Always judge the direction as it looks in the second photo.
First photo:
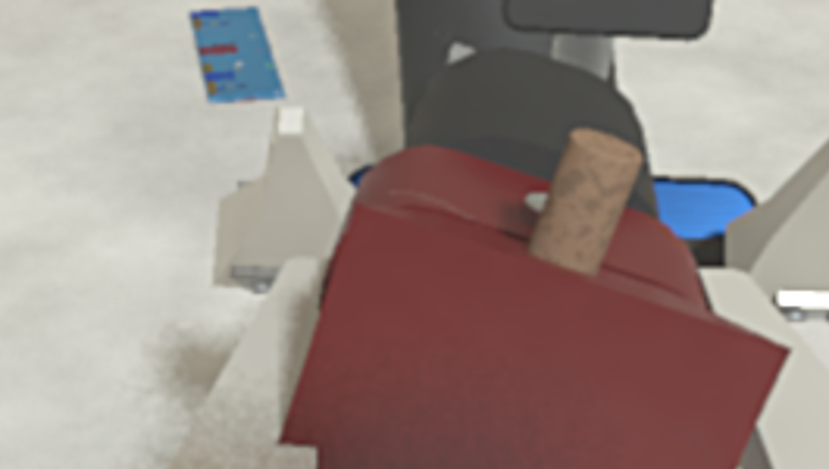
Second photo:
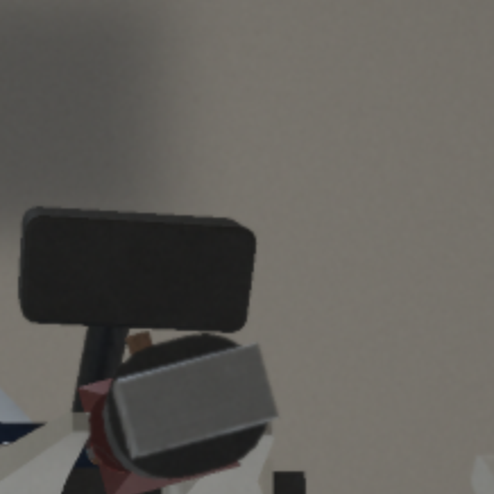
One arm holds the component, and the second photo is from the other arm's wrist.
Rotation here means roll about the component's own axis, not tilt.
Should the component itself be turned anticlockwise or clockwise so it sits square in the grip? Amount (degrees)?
Clockwise, 16°
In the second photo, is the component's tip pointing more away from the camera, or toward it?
Toward
